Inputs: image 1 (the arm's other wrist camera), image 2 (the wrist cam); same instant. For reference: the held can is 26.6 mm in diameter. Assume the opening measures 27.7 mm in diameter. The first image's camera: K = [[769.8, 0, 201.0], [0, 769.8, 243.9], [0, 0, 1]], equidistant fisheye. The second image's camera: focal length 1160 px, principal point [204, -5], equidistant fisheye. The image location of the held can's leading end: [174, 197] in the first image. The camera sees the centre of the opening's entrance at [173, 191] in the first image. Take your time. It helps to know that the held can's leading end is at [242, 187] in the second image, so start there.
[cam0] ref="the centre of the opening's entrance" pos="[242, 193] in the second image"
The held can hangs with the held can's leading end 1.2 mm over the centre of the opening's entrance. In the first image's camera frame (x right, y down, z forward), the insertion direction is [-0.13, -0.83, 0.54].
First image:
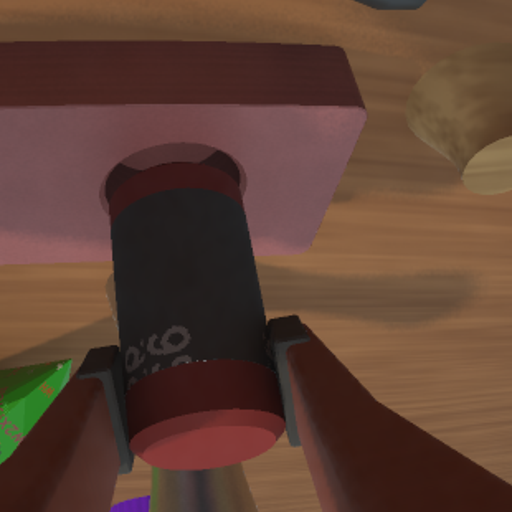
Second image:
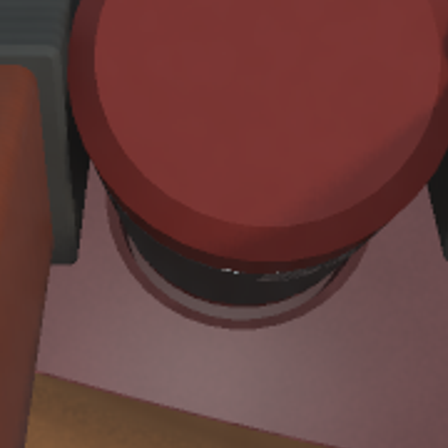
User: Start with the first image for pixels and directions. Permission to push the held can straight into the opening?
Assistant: Yes. It's lined up and straight, so guide it straight in.
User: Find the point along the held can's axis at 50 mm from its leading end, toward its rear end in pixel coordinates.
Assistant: [207, 434]
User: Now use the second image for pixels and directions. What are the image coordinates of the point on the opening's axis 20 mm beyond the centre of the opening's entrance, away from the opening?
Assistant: [249, 159]
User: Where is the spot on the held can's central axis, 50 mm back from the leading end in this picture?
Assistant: [266, 64]
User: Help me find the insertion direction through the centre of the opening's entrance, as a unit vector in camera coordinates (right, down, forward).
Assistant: [0.00, 0.32, 0.95]
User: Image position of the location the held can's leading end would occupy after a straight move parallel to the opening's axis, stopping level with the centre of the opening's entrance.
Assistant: [242, 189]
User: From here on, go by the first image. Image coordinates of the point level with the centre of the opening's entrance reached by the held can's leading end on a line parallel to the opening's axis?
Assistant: [173, 193]
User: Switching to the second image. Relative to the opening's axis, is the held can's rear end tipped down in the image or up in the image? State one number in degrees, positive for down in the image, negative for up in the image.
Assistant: 0
